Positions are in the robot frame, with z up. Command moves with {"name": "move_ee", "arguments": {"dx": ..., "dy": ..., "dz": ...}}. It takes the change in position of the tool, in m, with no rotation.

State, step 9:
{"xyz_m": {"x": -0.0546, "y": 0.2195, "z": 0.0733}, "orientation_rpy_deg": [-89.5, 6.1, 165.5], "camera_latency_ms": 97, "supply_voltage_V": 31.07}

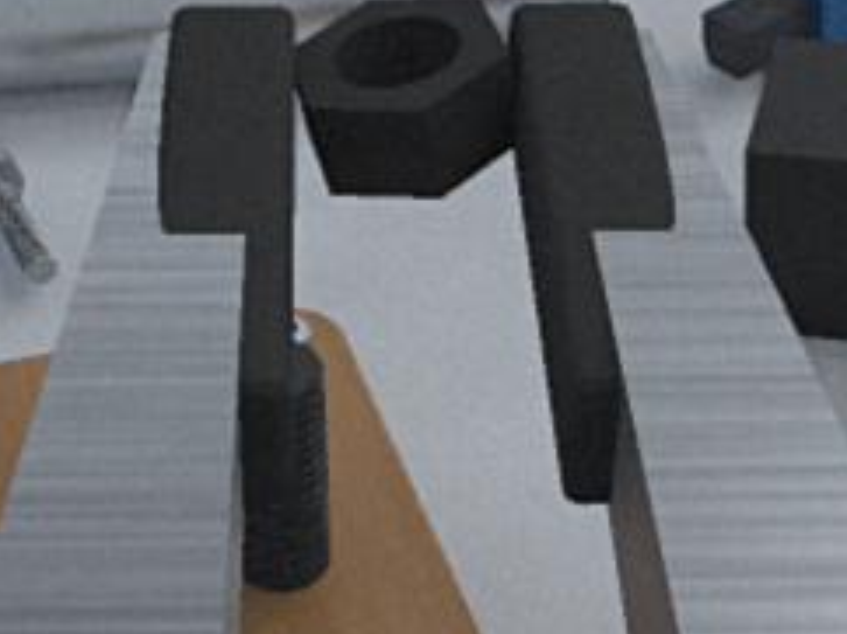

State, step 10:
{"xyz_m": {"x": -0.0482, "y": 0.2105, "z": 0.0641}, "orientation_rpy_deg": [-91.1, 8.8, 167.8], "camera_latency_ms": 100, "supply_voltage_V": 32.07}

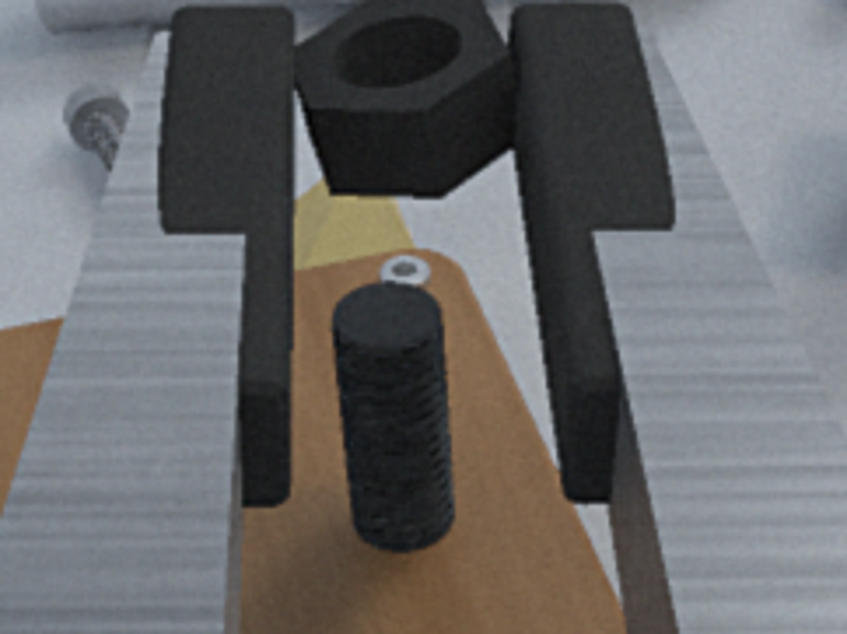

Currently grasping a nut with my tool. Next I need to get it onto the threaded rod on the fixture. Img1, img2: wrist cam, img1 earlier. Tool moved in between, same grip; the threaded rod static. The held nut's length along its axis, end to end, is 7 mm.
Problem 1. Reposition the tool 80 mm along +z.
{"name": "move_ee", "arguments": {"dx": 0.0000, "dy": 0.0000, "dz": 0.0800}}

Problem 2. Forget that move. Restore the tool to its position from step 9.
{"name": "move_ee", "arguments": {"dx": -0.0064, "dy": 0.0090, "dz": 0.0092}}
